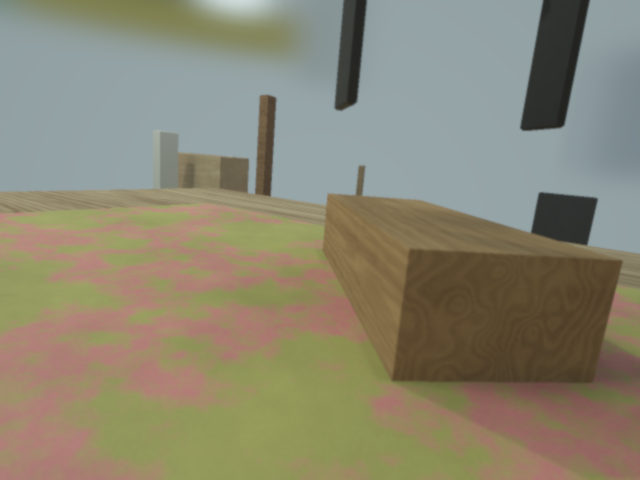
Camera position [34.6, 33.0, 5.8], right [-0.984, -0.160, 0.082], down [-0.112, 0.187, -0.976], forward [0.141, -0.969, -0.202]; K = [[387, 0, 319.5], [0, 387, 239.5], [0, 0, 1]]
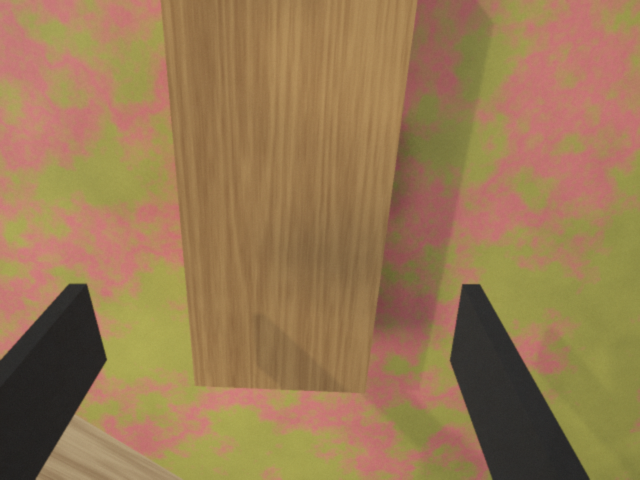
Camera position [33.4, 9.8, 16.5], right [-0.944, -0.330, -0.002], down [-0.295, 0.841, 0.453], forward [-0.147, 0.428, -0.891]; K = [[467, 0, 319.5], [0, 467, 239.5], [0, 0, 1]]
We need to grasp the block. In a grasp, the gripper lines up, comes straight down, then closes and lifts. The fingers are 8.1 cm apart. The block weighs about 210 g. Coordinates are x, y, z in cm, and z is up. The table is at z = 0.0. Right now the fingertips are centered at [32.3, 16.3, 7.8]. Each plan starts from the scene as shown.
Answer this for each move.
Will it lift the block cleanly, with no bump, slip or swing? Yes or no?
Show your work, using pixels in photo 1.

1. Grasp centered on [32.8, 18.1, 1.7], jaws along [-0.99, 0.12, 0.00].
Open fingertips: [318, 261] and [533, 295]
Their height above the table: 1.7 cm
Way in: a finger hits the block at [562, 246].
Answer: No

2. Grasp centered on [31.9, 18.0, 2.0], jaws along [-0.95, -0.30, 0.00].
Open fingertips: [339, 266] and [536, 274]
Their height above the table: 2.0 cm
Way in: clear.
The fingers overlap it by 1.8 cm from their tips.
Width at the pads: 6.2 cm
Once gripped, the pads press on it head-on.
Weight: about 210 g
Center of mass: [411, 253], 3.3 cm horizontally from the middle of where it's gripped
The pads can hold that.
Answer: Yes

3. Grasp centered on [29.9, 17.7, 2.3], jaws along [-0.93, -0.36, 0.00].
Open fingertips: [395, 265] and [581, 270]
Their height above the table: 2.3 cm
Way in: a finger hits the block at [383, 222].
Answer: No
